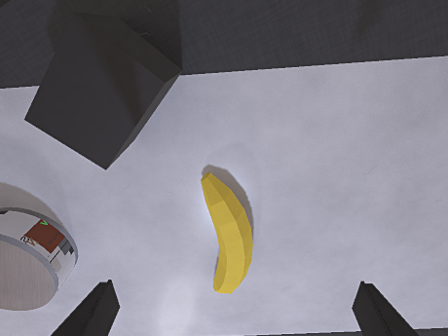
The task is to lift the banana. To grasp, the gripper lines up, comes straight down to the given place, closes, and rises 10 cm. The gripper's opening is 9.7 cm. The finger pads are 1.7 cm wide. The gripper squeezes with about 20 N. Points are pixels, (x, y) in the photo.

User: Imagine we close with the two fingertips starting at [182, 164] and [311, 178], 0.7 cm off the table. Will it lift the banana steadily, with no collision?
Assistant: No.
